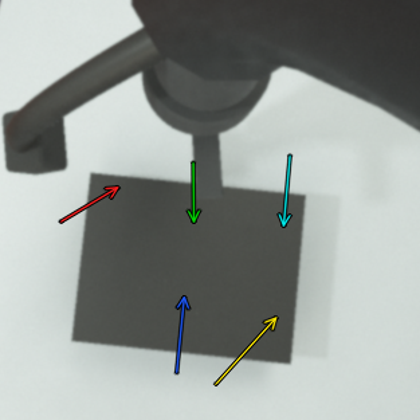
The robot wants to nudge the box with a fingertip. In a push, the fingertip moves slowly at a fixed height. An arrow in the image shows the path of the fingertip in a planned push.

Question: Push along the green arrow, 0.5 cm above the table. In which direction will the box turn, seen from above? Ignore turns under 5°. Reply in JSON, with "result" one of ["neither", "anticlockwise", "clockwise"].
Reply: {"result": "neither"}
